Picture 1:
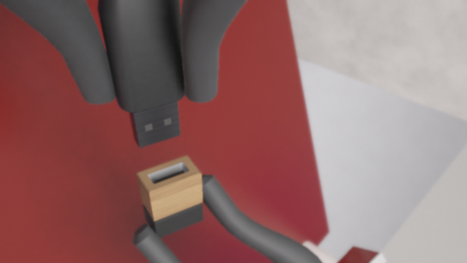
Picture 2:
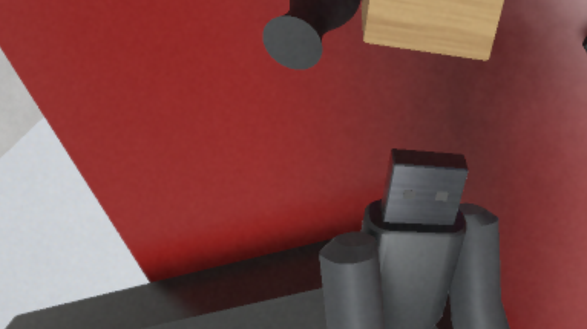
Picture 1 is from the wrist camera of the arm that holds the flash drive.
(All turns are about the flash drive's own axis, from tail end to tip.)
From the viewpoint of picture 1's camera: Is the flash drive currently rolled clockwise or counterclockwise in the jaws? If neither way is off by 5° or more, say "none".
Counterclockwise
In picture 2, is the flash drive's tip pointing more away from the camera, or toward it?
Toward
